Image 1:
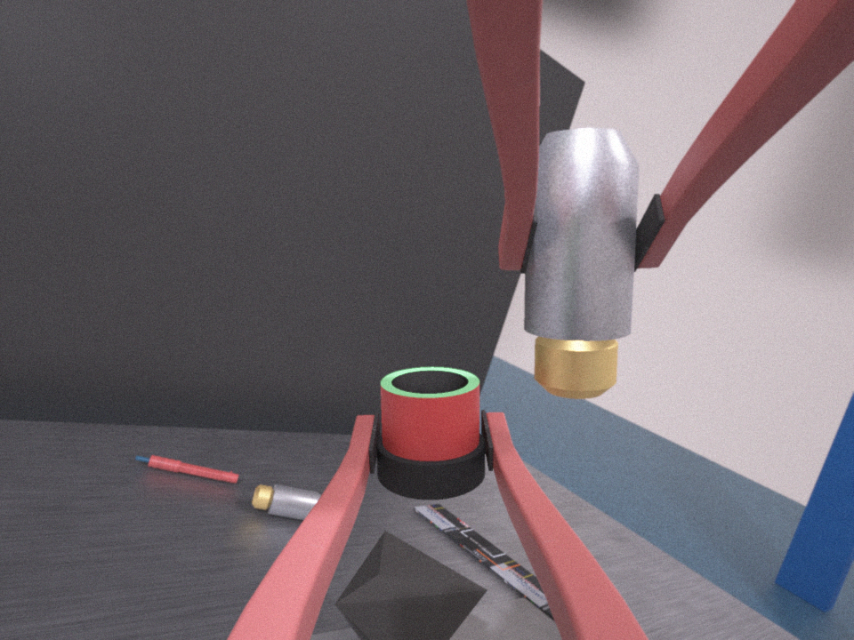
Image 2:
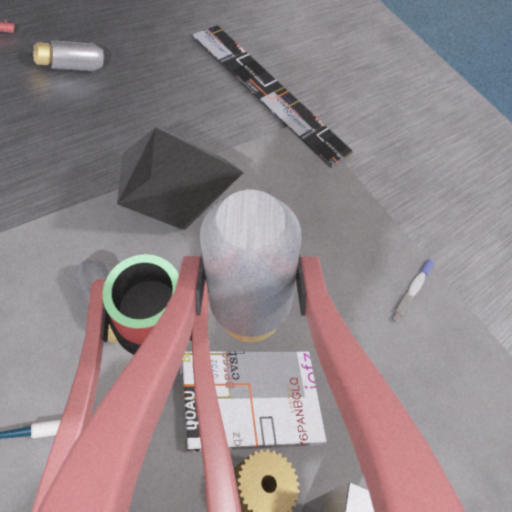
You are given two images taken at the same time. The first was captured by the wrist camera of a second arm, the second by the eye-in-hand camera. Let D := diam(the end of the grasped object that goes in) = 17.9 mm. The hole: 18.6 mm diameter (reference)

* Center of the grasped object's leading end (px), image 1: (574, 390)
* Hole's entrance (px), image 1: (429, 381)
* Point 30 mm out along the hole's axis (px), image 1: (428, 256)
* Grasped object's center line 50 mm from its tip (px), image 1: (582, 161)
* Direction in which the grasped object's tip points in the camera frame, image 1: [0.02, 0.98, 0.19]
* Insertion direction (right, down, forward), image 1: [0.01, 0.98, 0.20]
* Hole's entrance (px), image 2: (142, 290)
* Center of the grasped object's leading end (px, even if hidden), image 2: (250, 315)
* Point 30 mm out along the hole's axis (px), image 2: (124, 244)
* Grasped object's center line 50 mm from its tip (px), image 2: (250, 231)
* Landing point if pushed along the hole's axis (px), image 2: (250, 315)
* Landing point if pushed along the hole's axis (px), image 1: (574, 391)
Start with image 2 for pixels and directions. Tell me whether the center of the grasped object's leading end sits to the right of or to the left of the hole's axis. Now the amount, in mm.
Right, 30 mm
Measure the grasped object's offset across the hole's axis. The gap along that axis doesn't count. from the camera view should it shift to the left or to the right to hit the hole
to the left
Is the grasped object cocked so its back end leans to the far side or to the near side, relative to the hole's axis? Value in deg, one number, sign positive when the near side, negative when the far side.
-1
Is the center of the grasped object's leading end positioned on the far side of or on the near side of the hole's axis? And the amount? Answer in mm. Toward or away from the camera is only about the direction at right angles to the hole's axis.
Near side, 15 mm
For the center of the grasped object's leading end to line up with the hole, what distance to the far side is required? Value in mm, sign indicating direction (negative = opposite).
15
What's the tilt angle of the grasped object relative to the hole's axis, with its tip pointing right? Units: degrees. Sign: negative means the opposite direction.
0
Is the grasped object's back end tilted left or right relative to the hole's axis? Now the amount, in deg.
0 deg
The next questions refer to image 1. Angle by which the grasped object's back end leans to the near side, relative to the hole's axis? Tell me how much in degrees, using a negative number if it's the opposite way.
-1
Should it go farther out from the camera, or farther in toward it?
Farther out from the camera, 4 mm.
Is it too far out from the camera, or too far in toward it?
Too far in toward the camera, 4 mm.
